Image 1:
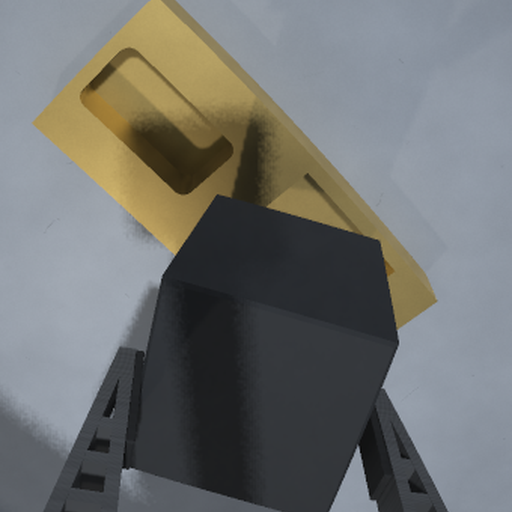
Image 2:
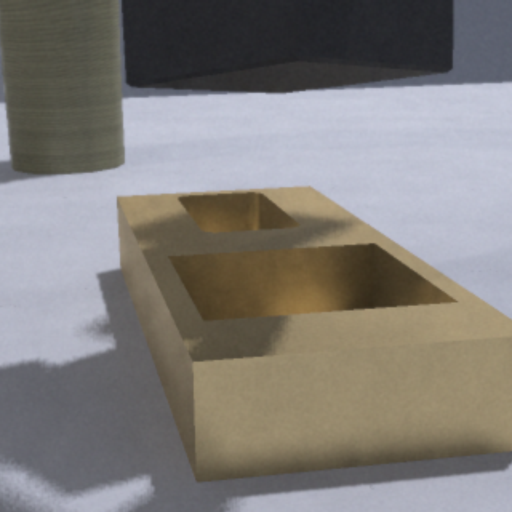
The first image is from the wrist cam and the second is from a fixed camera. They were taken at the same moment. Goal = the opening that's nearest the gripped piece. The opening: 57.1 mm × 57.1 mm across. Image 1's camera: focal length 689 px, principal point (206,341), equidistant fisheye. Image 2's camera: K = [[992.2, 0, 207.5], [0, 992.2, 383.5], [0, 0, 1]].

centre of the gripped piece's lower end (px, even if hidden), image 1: (277,291)
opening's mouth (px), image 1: (299,265)
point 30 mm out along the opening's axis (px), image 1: (303,302)
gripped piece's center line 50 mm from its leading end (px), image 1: (262,357)
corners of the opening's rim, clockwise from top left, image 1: (200,260), (307,172), (395,271), (291,346)
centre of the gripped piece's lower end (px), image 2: (288,80)
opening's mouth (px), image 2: (300,277)
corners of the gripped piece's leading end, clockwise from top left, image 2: (131,87), (299,61), (447,72), (281,93)
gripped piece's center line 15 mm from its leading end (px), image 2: (287,14)
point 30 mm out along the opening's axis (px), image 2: (301,151)
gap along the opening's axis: 44.6 mm
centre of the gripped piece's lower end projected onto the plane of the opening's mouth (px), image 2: (287,259)
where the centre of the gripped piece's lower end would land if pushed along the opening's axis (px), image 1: (274,235)
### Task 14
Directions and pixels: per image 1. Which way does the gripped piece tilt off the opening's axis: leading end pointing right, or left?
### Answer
right
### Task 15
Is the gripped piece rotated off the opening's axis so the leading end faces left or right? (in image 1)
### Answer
right
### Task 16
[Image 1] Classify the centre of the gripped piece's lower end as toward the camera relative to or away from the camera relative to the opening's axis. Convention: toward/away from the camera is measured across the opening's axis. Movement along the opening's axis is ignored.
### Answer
toward
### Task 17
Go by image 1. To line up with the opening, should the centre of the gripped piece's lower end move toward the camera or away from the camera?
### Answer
away
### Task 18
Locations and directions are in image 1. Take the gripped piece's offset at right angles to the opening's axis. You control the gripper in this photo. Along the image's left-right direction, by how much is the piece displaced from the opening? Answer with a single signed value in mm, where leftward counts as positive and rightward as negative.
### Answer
+9.1 mm
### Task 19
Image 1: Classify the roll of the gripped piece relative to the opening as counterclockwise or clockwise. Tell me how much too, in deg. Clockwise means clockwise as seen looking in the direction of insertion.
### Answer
counterclockwise, 34°
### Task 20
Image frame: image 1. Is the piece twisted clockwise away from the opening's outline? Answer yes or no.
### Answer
No
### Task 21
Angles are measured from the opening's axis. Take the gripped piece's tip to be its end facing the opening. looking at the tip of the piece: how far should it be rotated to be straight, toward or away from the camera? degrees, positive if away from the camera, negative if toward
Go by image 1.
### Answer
-9°
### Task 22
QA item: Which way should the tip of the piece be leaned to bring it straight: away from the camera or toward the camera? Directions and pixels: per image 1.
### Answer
The tip should be leaned 9° toward the camera.
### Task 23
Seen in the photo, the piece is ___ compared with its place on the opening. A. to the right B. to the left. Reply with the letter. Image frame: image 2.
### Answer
B
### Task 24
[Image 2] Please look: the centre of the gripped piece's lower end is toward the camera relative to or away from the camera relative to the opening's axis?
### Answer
away
